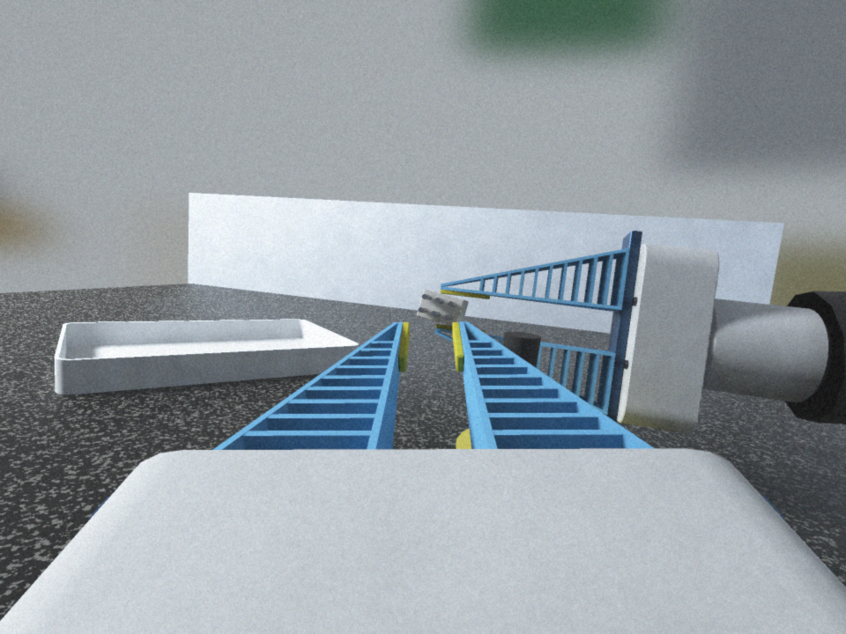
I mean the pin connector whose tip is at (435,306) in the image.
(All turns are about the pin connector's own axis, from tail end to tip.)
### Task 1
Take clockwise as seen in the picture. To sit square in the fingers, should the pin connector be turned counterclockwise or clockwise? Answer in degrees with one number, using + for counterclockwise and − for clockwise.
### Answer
8
